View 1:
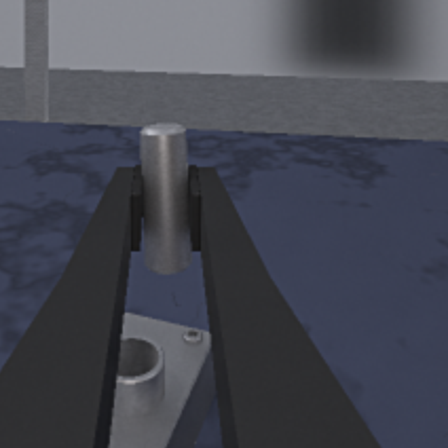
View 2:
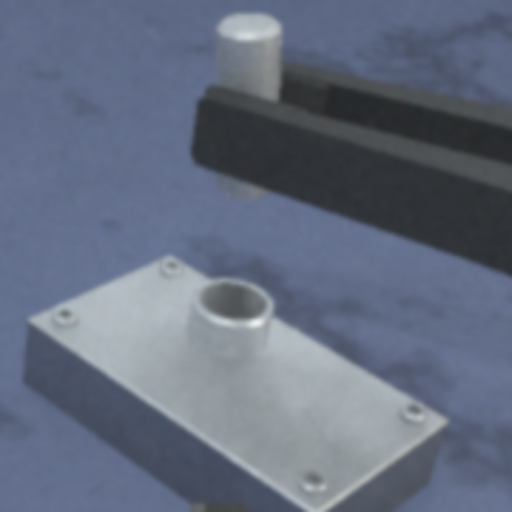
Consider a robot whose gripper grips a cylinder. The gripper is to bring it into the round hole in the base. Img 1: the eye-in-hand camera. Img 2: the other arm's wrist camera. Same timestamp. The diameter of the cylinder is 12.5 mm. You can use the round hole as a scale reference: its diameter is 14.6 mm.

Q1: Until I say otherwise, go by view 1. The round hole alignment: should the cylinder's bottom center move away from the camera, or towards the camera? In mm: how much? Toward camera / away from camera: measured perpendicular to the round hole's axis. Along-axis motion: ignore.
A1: Towards, 3.9 mm

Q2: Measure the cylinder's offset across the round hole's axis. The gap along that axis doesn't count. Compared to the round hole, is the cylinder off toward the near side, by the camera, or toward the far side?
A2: Toward the far side, 3.9 mm.

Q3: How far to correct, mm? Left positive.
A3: 9.8 mm
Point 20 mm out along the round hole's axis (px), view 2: (248, 218)
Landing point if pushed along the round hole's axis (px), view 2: (230, 274)
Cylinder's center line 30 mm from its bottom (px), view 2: (248, 51)
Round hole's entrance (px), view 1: (130, 356)
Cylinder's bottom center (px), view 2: (246, 188)
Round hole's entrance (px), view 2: (233, 300)
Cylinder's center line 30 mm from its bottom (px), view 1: (163, 148)
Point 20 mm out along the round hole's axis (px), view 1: (130, 279)

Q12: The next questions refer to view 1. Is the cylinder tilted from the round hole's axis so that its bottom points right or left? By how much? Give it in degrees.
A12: Right, 2.3 degrees
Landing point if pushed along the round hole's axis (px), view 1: (168, 346)
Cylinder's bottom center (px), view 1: (168, 266)
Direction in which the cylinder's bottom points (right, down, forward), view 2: [0.03, 0.84, 0.54]

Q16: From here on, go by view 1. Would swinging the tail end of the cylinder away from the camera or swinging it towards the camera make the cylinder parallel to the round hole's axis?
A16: Towards

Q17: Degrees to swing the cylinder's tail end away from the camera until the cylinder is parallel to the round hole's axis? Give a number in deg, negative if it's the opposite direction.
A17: -7.8
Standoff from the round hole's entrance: 21.2 mm
